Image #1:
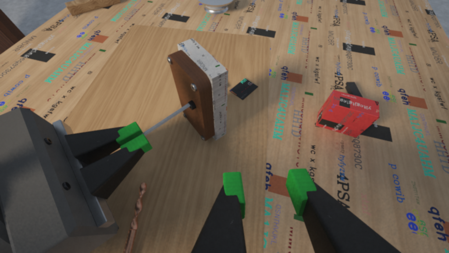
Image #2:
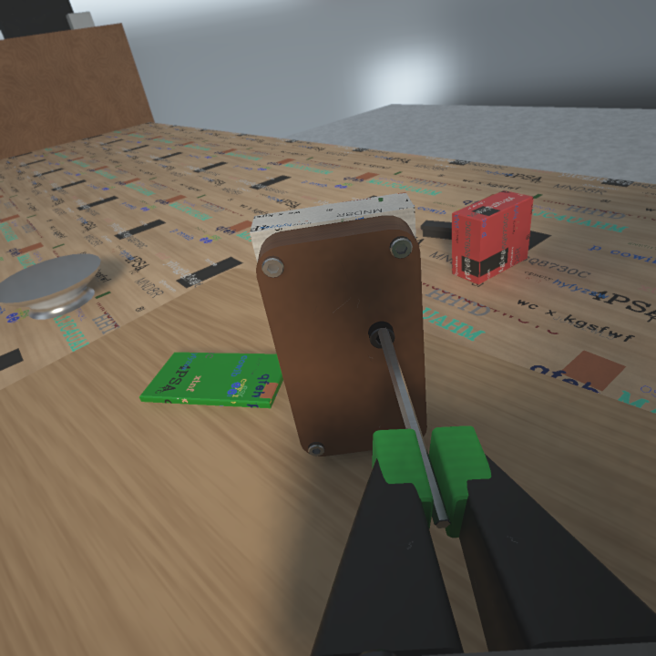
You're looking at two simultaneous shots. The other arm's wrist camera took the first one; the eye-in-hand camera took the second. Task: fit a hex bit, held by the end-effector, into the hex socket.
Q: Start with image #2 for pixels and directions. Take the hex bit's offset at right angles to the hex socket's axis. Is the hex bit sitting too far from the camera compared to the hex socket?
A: No
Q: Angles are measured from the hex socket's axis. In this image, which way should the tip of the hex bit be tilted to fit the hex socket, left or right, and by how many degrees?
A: Right, 2 degrees
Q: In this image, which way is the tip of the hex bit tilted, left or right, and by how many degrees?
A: Left, 2 degrees
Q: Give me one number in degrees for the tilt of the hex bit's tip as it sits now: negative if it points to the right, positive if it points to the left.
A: +2°
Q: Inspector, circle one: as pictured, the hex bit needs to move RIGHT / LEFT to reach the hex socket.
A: Left
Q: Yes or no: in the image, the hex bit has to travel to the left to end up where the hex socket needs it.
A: Yes
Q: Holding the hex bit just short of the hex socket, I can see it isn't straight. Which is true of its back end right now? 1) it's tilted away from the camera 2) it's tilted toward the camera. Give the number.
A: 1
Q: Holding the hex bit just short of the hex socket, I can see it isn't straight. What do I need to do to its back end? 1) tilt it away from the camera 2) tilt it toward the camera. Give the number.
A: 2
